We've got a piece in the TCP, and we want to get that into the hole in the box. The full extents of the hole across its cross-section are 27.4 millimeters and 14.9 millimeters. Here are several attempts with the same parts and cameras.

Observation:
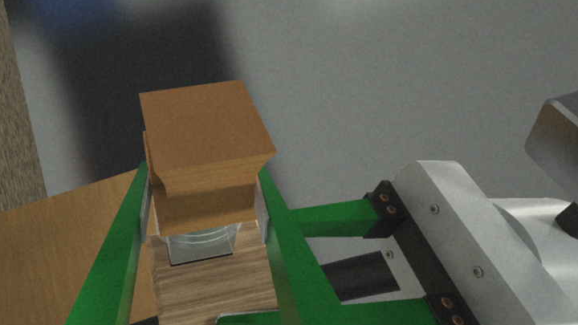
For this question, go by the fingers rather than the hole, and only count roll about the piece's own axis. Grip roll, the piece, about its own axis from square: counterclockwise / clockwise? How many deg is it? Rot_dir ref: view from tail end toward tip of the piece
counterclockwise, 13°

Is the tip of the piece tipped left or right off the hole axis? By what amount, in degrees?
0°

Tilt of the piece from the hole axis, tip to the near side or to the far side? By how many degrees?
0°

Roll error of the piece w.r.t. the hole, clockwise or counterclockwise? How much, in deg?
0°
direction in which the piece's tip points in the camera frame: [0.01, 0.70, 0.71]

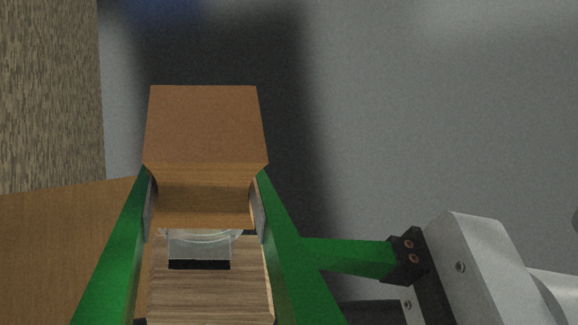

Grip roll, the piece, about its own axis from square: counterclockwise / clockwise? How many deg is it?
0°

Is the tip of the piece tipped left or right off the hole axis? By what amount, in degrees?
0°

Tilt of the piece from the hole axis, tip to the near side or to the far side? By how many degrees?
0°

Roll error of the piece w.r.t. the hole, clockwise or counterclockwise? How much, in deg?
0°
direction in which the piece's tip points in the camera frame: [0.01, 0.71, 0.71]

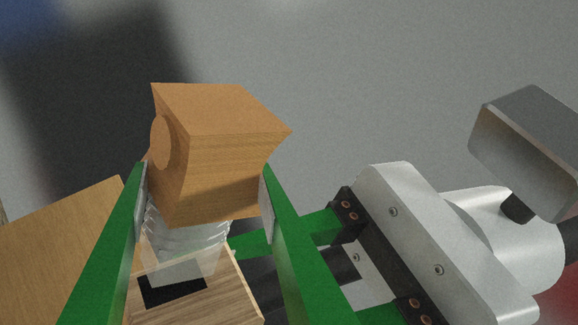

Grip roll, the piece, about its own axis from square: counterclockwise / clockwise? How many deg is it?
counterclockwise, 24°

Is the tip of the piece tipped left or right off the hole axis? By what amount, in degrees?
left, 13°

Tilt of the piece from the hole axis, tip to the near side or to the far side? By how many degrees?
near side, 15°

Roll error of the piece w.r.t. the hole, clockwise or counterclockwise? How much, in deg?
counterclockwise, 1°
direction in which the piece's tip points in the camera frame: [-0.19, 0.86, 0.48]
